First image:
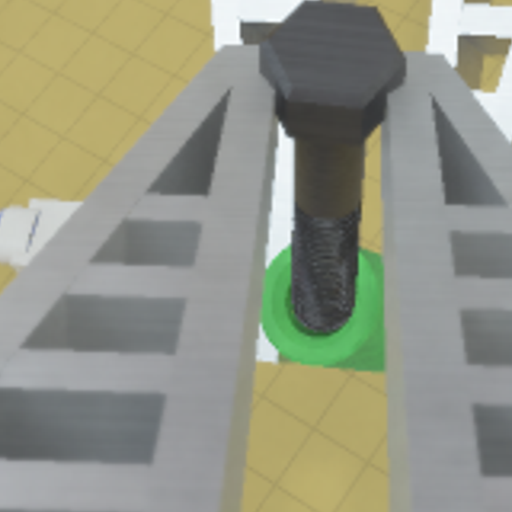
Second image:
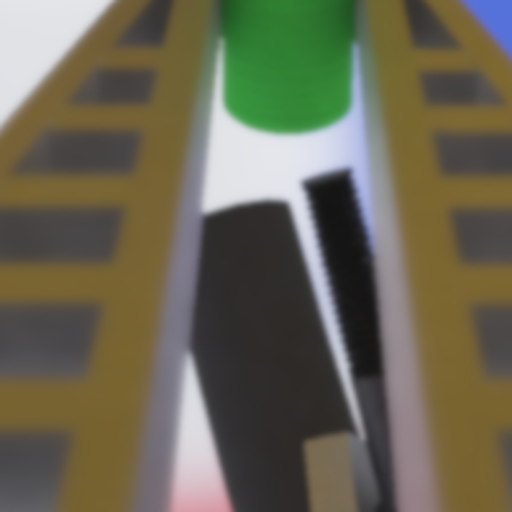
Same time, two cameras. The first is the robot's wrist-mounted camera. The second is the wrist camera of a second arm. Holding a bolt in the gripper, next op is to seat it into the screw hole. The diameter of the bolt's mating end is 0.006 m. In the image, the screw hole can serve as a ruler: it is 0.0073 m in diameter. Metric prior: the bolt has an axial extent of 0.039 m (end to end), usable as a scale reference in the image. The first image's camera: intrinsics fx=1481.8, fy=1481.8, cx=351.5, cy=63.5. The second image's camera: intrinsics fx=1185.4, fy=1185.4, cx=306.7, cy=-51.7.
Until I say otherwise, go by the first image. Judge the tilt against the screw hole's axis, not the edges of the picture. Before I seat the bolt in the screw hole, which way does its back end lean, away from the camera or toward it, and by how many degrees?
Toward the camera, by 15 degrees.
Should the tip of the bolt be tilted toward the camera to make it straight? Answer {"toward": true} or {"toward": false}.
{"toward": true}
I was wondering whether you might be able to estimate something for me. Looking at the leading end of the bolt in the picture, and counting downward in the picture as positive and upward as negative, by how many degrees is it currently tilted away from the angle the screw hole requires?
+28°
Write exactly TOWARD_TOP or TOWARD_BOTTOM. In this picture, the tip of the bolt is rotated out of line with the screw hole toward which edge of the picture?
TOWARD_BOTTOM
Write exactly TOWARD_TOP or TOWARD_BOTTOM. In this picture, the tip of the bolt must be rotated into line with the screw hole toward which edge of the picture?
TOWARD_TOP
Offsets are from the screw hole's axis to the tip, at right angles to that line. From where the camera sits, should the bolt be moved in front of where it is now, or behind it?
behind
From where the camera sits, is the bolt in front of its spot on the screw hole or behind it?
in front
